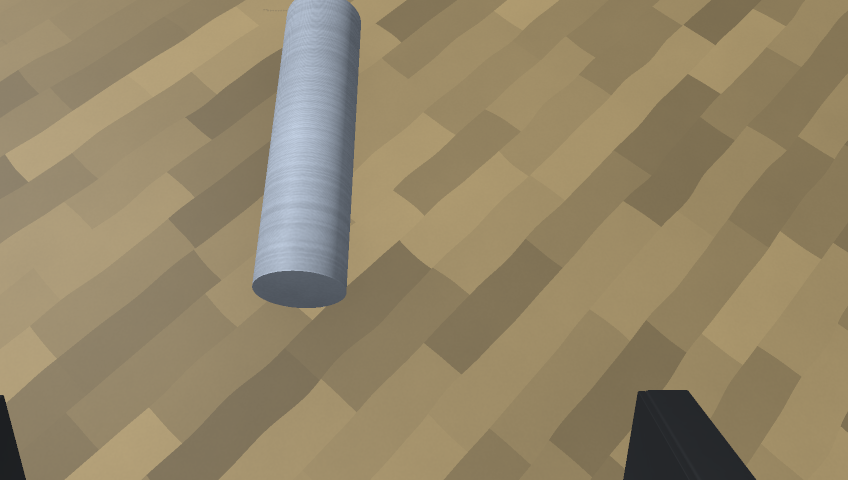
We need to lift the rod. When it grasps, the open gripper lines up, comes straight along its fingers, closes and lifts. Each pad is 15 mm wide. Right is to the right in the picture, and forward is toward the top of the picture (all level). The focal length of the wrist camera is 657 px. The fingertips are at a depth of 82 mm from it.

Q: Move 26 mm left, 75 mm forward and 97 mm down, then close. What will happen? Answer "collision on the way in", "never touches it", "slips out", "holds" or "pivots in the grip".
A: holds

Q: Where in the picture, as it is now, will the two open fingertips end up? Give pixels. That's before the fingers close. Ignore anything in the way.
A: (163, 253) and (412, 254)

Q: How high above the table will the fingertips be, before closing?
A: 11 mm
